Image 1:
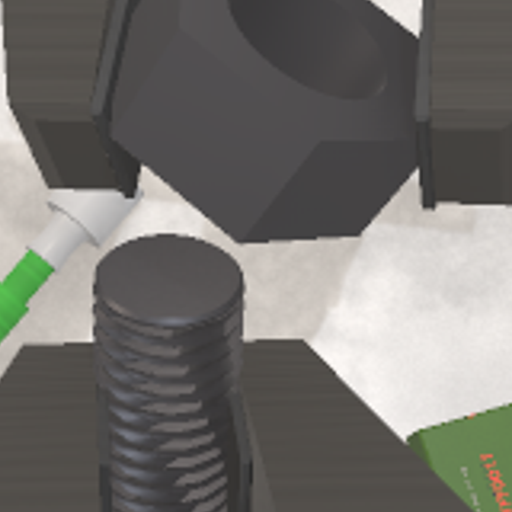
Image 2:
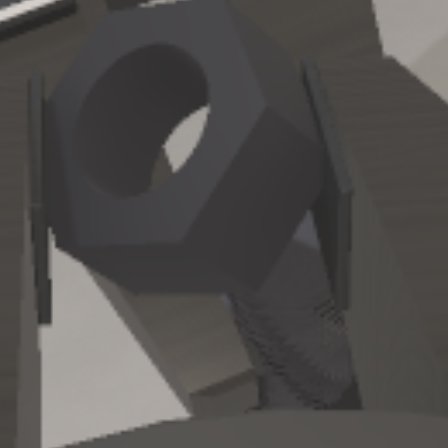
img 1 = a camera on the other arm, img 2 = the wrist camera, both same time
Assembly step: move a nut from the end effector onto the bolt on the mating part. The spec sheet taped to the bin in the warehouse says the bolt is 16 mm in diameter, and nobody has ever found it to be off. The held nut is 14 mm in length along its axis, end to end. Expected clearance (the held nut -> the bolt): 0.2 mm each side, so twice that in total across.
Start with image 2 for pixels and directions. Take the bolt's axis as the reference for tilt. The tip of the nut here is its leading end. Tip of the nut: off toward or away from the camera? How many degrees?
Toward, 3.4°
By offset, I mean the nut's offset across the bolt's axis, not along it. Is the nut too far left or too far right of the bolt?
left
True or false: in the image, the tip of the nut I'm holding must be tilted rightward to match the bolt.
False
